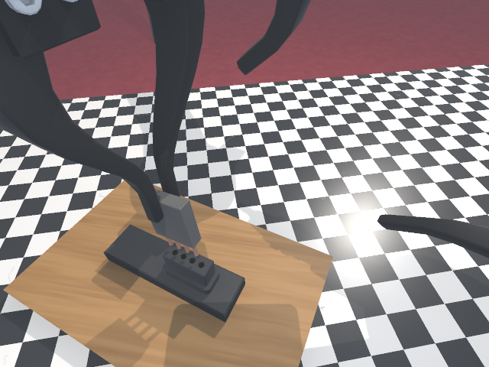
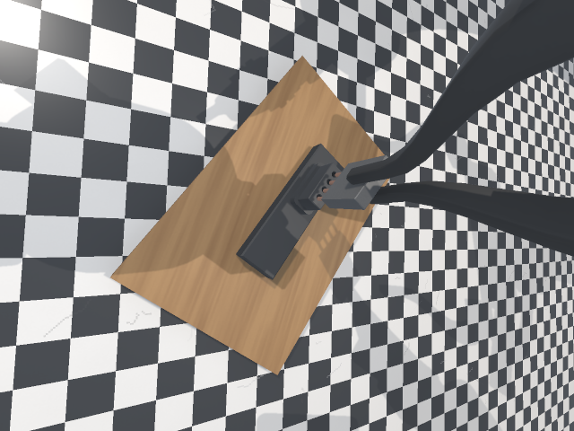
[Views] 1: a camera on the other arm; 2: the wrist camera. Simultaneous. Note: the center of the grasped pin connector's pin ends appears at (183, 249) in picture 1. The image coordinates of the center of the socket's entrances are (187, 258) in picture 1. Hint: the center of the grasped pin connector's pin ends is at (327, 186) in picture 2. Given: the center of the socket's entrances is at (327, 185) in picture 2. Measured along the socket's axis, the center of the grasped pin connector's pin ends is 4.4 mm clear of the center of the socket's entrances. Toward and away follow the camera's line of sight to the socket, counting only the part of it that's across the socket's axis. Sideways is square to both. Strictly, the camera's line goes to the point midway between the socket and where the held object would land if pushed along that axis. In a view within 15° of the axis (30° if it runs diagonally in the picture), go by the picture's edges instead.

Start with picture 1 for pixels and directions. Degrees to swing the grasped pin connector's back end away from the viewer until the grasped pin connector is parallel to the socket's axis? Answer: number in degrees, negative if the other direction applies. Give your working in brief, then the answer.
If it were straight, the grasped pin connector would be seen about 33° from end-on
It's seen about 40° from end-on
Its back end leans 40 - 33 = 7° away from the viewer, so its leading end points toward the viewer
Answer: -7
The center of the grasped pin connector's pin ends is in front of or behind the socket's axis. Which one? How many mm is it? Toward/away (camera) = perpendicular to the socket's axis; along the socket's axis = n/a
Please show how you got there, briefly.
Picture 1: leading end at (183, 249), socket at (187, 258)
Picture 2: leading end at (327, 186), socket at (327, 185)
Let g be the gap along the axis, d the offset away from picture 1's camera, and s the offset to the right in picture 1
s ≈ -0.7 mm
In picture 1 it looks 4.7 mm out along the axis: 0.52 g + 0.85 d = 4.7
In picture 2 it looks 0.3 mm out along the axis: 0.6 g - 0.8 d + 0.03 s = 0.3
Solving: g = 4.4 mm, d = 2.9 mm
Answer: Behind, 2.9 mm
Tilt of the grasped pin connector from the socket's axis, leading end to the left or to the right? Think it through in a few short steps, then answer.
Leading end at (183, 249)
30 mm back along its center line: (166, 205)
If it were straight, that would be at (172, 209)
The difference has a component of 4.0 px to the left
At about 2.53 px/mm, that's 4.0 / 2.53 = 1.6 mm
Its back end leans asin(1.6 / 30) = 3° that way, so its leading end points to the right
Answer: Right
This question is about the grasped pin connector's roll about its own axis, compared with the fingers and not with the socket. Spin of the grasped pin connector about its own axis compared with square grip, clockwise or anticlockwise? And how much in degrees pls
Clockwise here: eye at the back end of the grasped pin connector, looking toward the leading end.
0°
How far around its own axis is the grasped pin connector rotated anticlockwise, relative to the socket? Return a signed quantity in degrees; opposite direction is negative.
-1
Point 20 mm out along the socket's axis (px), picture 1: (181, 235)
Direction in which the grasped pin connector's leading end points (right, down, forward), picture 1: [0.10, 0.75, 0.65]
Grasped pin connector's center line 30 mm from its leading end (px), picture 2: (368, 182)
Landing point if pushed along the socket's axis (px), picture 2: (322, 187)
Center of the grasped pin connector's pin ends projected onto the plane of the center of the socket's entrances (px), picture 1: (185, 253)
